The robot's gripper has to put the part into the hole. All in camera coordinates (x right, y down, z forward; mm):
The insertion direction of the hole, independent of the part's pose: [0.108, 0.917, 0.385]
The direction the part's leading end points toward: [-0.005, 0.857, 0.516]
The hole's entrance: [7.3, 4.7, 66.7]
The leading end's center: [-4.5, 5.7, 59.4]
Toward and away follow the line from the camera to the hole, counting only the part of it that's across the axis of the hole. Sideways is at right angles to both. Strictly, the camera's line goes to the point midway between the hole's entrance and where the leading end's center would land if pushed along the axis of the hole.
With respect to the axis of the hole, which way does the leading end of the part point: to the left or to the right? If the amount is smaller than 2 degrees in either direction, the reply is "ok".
left
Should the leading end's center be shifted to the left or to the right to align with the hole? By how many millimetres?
12 mm right
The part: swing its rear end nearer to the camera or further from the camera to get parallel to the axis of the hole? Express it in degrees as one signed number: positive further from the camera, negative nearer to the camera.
+8.5
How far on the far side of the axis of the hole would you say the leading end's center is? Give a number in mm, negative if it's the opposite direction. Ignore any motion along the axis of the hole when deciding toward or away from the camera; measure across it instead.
-7
